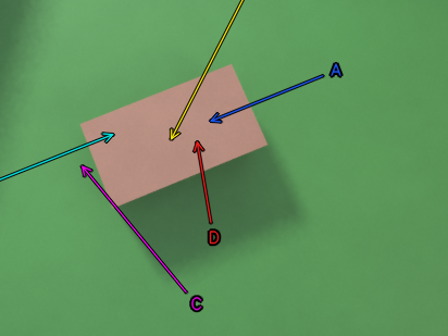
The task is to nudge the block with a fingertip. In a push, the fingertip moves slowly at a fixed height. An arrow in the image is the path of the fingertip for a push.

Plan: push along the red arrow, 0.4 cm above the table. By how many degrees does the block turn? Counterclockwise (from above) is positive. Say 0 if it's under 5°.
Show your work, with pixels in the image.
The push goes from (210, 222) to (197, 142).
In the image, it goes mostly up.
The center of mass is at (170, 137).
The push's line passes right of the center of mass.
Pushing up, right of the center of mass, turns it counterclockwise.
Answer: 28
